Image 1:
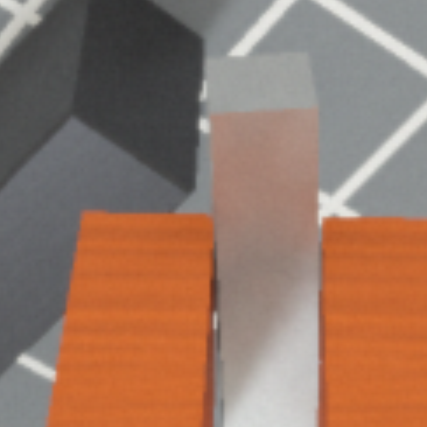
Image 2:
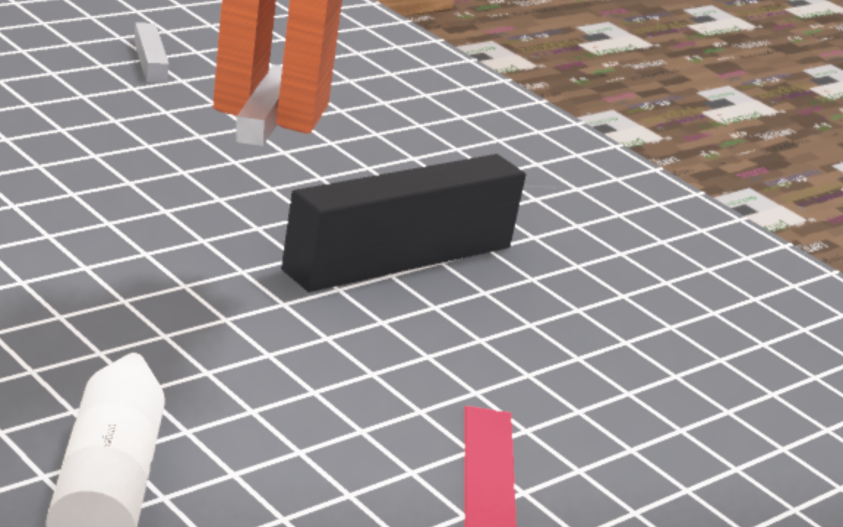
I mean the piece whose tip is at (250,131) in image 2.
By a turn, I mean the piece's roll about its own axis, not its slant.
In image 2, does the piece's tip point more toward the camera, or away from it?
toward
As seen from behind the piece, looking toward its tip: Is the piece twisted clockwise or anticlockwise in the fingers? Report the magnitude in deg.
5.3° clockwise
